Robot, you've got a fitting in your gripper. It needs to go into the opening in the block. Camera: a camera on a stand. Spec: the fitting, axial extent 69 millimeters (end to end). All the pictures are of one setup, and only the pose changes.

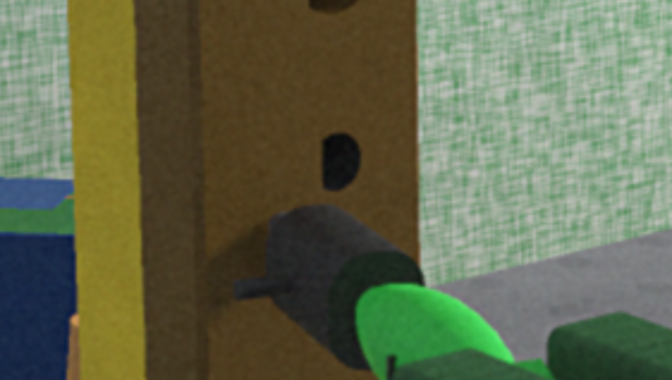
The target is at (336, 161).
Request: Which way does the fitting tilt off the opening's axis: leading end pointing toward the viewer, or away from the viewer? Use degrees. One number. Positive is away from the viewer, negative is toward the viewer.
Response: 11
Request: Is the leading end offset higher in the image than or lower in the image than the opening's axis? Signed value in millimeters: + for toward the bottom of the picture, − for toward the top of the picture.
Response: 10.4
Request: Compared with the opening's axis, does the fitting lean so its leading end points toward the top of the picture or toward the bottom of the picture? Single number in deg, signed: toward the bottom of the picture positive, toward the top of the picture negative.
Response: -7
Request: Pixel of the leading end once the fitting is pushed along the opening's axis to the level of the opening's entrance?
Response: (280, 237)
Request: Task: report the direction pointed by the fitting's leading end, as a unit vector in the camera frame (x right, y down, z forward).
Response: [-0.36, -0.17, 0.92]

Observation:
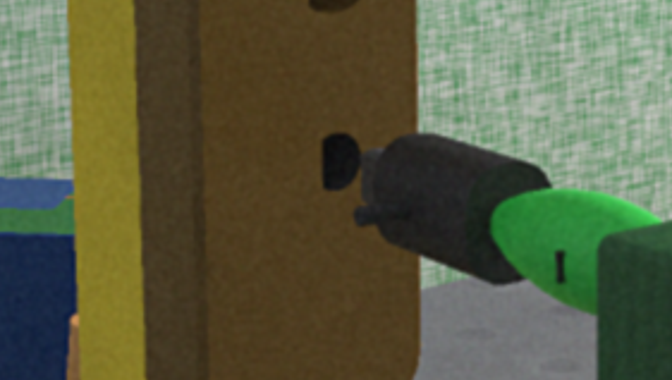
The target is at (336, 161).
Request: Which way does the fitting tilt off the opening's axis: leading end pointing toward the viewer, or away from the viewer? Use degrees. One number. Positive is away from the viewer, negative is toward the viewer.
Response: 5
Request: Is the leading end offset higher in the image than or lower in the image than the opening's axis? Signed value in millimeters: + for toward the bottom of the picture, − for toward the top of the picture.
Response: 0.2
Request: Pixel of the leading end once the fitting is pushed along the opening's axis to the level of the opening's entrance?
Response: (337, 163)
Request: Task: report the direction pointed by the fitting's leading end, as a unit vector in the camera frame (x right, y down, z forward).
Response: [-0.48, -0.11, 0.87]

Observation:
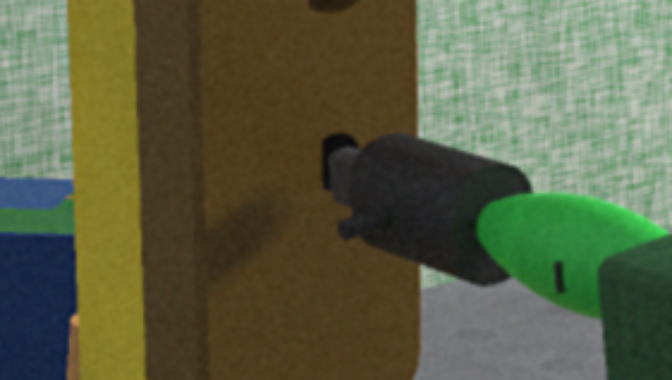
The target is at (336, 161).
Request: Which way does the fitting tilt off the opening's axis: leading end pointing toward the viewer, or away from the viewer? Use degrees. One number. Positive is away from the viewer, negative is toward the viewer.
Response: 0
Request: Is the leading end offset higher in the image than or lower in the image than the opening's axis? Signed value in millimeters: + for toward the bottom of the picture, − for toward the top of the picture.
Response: 1.2
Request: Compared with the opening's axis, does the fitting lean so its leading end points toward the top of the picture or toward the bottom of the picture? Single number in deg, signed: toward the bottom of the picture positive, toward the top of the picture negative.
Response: 0
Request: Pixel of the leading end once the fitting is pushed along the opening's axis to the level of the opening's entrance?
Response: (327, 169)
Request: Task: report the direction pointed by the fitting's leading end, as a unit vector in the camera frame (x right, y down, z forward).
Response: [-0.56, -0.12, 0.82]

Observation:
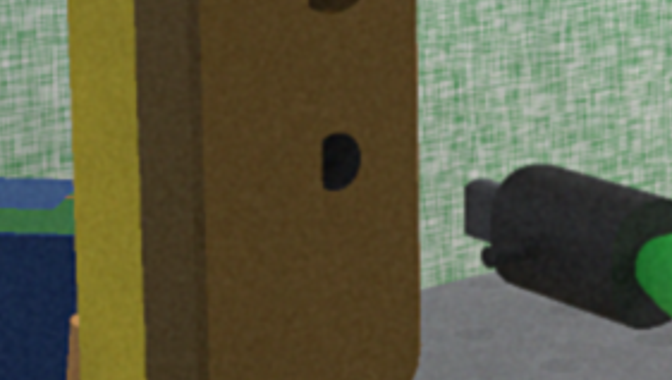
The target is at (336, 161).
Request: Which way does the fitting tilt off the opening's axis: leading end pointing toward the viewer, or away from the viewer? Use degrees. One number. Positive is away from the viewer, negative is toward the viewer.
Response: 0
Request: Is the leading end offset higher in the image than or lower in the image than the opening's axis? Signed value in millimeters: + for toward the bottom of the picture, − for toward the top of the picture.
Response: 0.0
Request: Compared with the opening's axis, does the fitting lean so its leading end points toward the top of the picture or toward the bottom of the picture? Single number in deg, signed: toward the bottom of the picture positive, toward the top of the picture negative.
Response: 0
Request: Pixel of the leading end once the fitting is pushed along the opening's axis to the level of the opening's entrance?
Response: (336, 161)
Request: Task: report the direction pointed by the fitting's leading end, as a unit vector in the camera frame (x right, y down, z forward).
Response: [-0.56, -0.12, 0.82]

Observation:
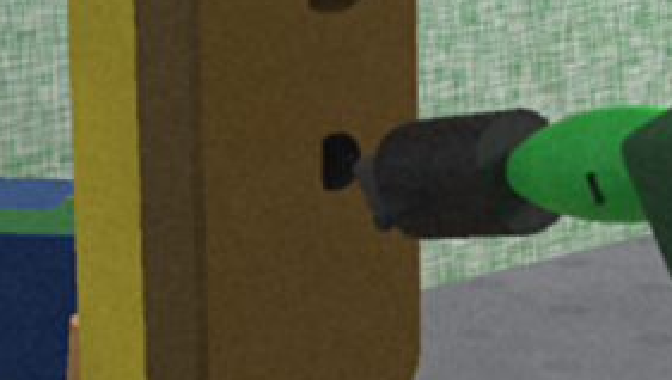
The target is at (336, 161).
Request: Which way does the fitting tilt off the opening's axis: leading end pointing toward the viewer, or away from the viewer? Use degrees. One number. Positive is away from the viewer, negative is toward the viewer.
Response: 5
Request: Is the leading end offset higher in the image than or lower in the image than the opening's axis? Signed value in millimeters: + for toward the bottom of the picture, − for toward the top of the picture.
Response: 1.1
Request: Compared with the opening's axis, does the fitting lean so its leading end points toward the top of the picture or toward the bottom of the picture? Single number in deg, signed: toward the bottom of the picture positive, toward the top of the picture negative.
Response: 13
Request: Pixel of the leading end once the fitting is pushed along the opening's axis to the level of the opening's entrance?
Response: (329, 169)
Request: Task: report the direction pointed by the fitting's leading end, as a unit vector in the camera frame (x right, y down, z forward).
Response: [-0.55, 0.11, 0.83]

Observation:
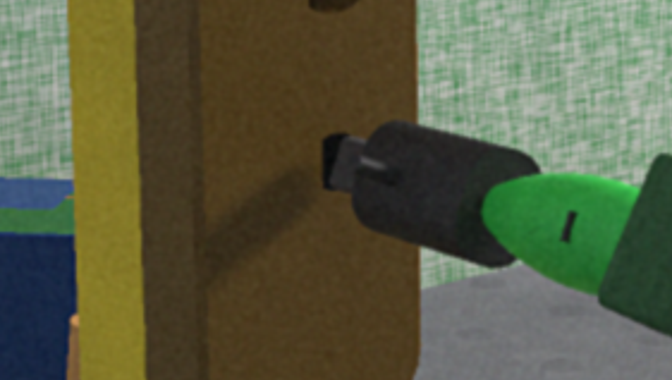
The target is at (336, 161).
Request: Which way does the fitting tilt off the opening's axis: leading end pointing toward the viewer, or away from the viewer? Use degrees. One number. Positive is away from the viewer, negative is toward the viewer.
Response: 0
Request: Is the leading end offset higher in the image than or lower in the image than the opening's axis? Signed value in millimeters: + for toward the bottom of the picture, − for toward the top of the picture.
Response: -0.1
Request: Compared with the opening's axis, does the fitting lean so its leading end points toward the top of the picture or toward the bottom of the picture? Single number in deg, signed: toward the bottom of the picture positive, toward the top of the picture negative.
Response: 1
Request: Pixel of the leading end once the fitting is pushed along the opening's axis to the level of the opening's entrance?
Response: (336, 160)
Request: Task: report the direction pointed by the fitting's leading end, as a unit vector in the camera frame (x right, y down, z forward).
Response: [-0.57, -0.10, 0.82]

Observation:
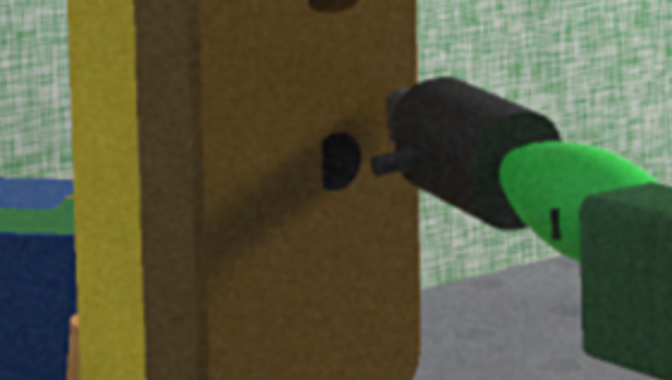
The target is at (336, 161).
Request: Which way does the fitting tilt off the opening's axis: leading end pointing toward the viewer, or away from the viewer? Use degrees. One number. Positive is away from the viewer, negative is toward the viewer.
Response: 8
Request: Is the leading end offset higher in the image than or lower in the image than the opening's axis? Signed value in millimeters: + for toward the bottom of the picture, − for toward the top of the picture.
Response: -7.4
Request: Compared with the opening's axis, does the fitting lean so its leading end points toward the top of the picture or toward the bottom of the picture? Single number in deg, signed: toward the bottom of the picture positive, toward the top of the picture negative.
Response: -5
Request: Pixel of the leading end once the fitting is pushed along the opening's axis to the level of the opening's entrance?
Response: (392, 113)
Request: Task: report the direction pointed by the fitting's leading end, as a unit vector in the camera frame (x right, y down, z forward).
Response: [-0.42, -0.17, 0.89]
